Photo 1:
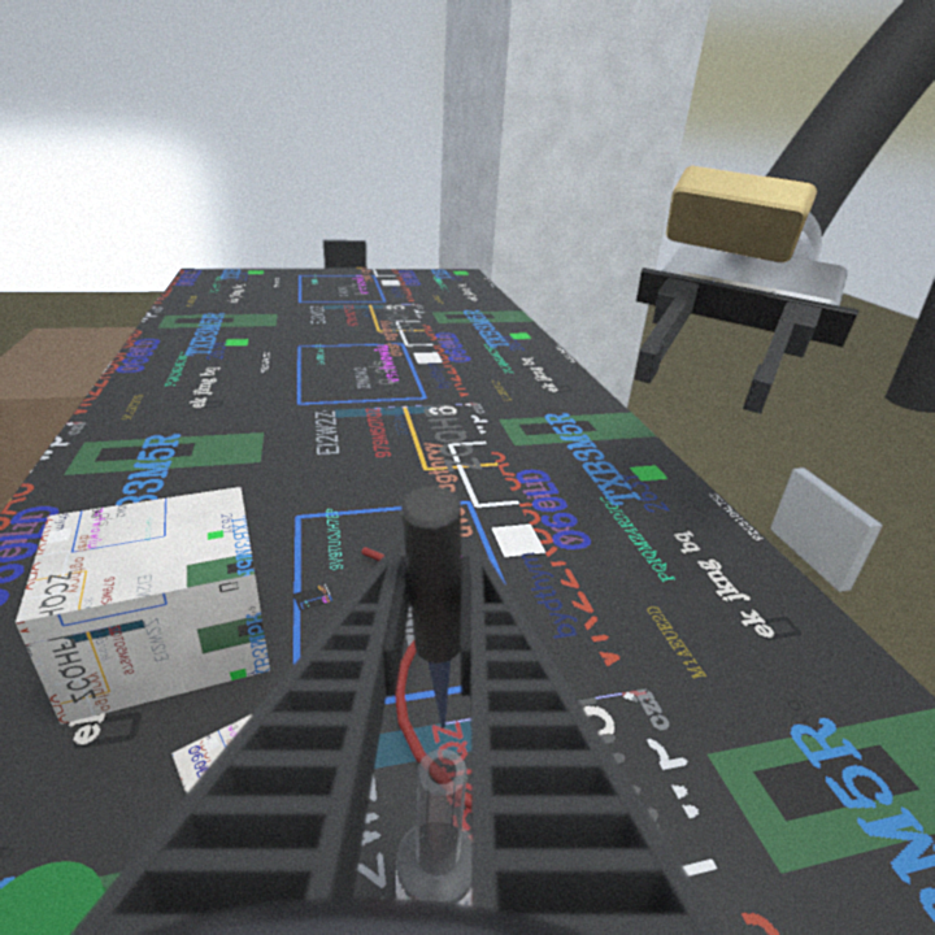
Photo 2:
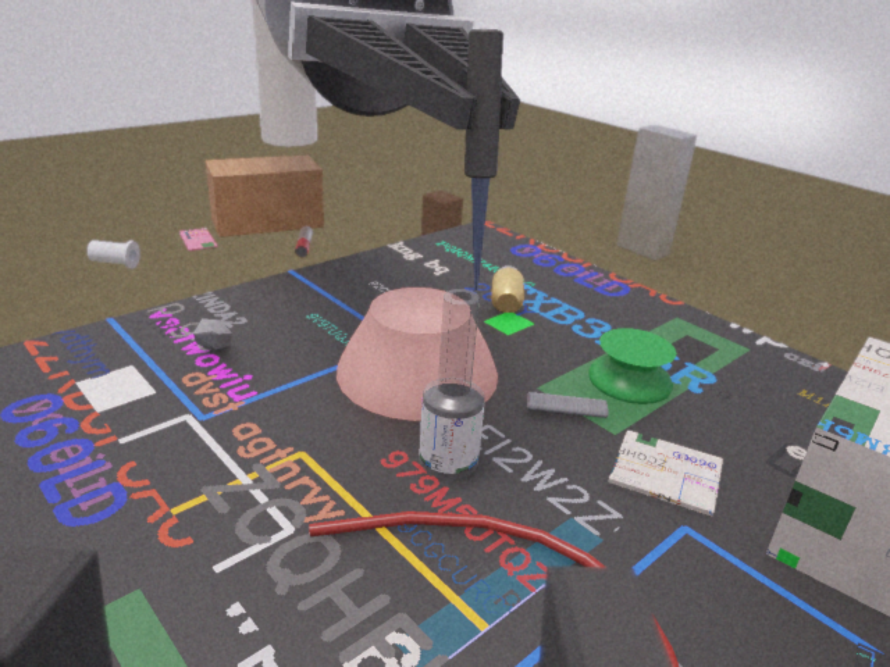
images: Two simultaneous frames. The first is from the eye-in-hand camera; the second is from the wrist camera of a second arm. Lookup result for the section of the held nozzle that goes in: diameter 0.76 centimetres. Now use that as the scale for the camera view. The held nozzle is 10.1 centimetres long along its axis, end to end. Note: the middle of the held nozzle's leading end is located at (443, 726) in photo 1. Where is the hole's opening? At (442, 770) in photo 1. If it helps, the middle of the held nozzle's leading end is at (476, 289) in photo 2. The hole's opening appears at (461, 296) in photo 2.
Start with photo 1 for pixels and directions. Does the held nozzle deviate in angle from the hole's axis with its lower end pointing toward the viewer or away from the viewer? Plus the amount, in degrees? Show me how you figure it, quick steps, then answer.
If it were straight, the held nozzle would be seen about 36° from end-on
It's seen about 27° from end-on
Its rear end leans 36 - 27 = 9° toward the viewer, so its lower end points away from the viewer
Answer: away, 9°

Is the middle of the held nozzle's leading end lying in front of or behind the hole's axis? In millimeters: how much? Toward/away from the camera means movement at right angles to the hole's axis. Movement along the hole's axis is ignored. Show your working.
Photo 1: lower end at (443, 726), hole at (442, 770)
Photo 2: lower end at (476, 289), hole at (461, 296)
Let g be the gap along the axis, d the offset away from photo 1's camera, and s the offset to the right in photo 1
s ≈ -0.6 mm
In photo 1 it looks 12.9 mm out along the axis: 0.54 g + 0.84 d = 12.9
In photo 2 it looks 3.1 mm out along the axis: 0.9 g - 0.38 d - 0.23 s = 3.1
Solving: g = 7.7 mm, d = 10.4 mm
Answer: behind, 10.4 mm

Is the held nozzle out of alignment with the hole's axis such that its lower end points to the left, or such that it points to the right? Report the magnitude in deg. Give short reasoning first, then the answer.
Lower end at (443, 726)
50 mm back along its center line: (438, 637)
If it were straight, that would be at (449, 613)
The difference has a component of 9.3 px to the left
At about 3.59 px/mm, that's 9.3 / 3.59 = 2.6 mm
Its rear end leans asin(2.6 / 50) = 3° that way, so its lower end points to the right
Answer: right, 3°
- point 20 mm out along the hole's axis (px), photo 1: (444, 730)
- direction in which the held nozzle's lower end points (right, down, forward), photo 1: [0.00, 0.76, 0.65]
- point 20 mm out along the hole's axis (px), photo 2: (464, 253)
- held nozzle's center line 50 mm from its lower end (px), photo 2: (480, 168)
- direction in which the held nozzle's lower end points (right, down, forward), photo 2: [-0.02, 0.94, 0.33]
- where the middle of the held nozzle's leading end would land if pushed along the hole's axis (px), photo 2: (474, 306)
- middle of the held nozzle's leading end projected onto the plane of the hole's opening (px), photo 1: (442, 741)

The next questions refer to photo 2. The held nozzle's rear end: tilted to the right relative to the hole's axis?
no

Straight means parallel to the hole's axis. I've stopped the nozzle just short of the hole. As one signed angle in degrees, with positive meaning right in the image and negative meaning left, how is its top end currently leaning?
-3°
